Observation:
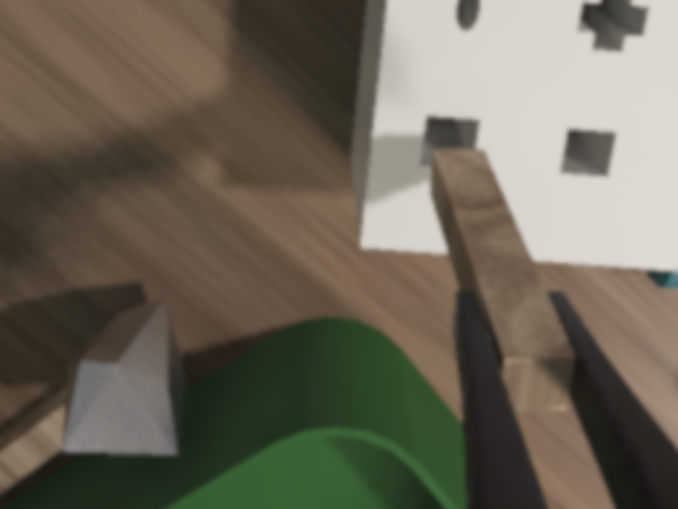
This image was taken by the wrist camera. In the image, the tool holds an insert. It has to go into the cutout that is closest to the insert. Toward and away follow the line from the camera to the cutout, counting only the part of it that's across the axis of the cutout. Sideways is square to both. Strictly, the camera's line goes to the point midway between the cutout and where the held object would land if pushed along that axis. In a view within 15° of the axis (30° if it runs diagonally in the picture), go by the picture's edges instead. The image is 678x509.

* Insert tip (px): [456, 171]
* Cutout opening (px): [449, 142]
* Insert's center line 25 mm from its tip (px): [481, 239]
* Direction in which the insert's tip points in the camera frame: [-0.04, -0.44, 0.90]
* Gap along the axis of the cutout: 12.5 mm
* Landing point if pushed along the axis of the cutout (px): [448, 149]
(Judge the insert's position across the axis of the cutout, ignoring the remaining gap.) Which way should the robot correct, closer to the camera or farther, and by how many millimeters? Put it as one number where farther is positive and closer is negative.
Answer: -1.6 mm
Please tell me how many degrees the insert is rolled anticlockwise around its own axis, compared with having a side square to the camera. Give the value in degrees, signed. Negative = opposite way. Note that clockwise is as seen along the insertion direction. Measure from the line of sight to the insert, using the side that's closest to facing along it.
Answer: -22
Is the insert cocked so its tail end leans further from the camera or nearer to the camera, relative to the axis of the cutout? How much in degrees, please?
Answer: 9 degrees further
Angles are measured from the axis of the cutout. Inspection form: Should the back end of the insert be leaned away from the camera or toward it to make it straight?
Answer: The back end should be leaned 9° toward the camera.
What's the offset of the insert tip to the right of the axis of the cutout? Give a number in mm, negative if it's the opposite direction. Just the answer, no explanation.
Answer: -0.8
